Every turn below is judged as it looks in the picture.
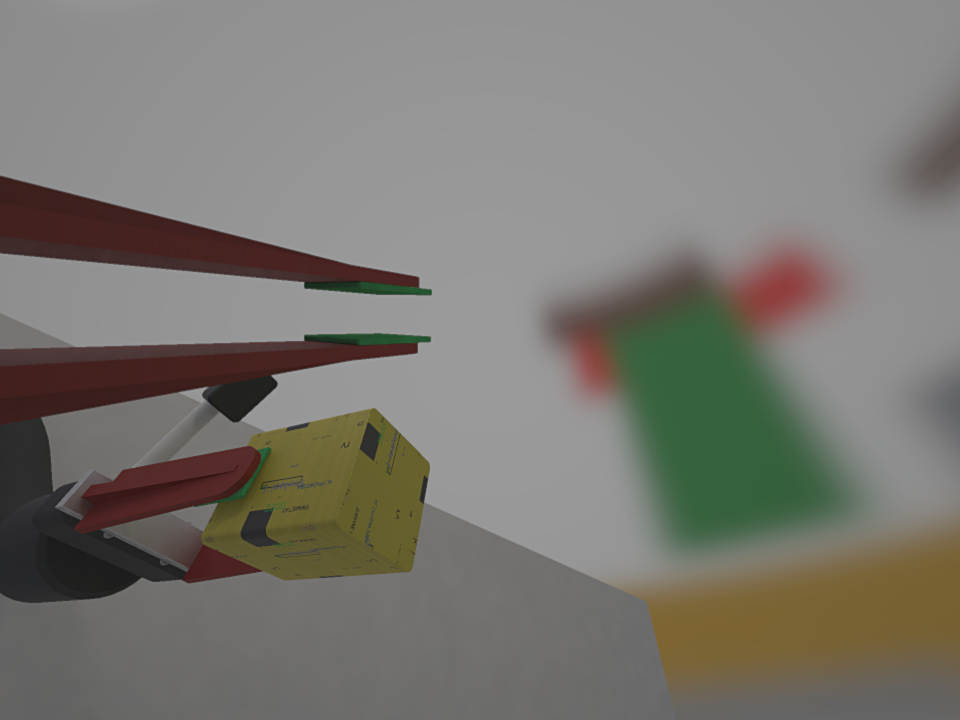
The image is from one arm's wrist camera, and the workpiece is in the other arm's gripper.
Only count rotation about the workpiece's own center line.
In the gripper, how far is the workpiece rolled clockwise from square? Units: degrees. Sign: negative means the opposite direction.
-5
